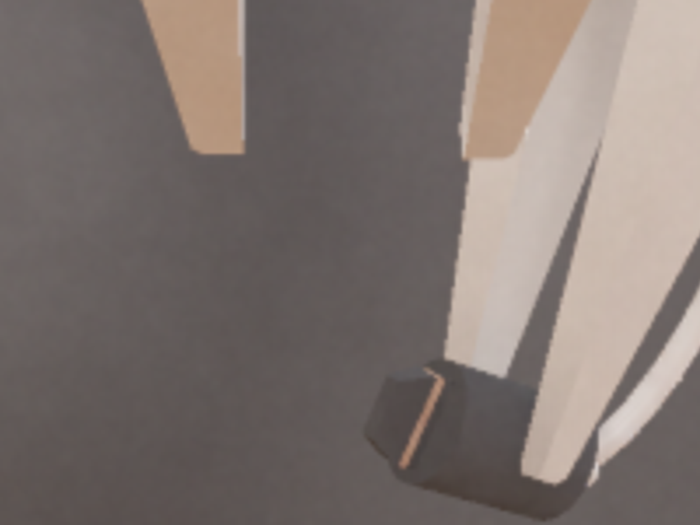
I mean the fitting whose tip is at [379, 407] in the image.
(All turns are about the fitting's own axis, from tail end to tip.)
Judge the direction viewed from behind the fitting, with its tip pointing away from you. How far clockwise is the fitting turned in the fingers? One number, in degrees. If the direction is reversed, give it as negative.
-10
